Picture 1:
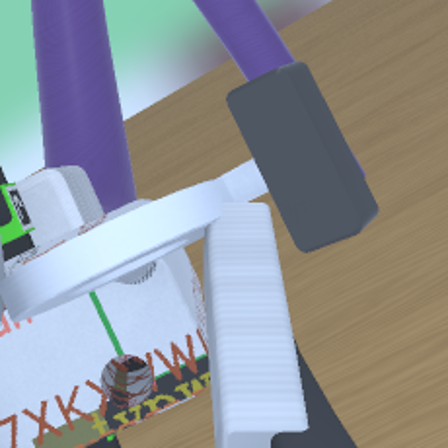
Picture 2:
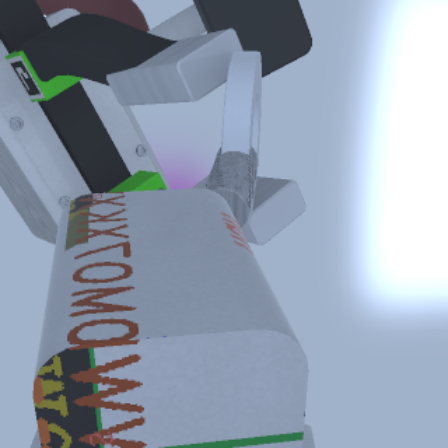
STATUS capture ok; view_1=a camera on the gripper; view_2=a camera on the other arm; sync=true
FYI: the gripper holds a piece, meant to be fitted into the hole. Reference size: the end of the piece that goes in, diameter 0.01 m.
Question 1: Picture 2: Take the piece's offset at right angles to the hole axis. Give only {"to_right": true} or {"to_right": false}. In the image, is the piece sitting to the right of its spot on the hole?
{"to_right": true}

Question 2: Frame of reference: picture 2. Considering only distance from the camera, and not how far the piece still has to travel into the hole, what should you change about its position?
Move it farther from the camera

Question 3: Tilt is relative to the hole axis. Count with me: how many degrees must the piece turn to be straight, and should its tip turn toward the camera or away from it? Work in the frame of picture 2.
3 degrees, toward the camera.

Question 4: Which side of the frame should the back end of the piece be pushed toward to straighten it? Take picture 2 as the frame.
Left

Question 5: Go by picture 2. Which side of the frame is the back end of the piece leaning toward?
Right

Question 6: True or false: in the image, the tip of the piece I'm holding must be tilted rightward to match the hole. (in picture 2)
True
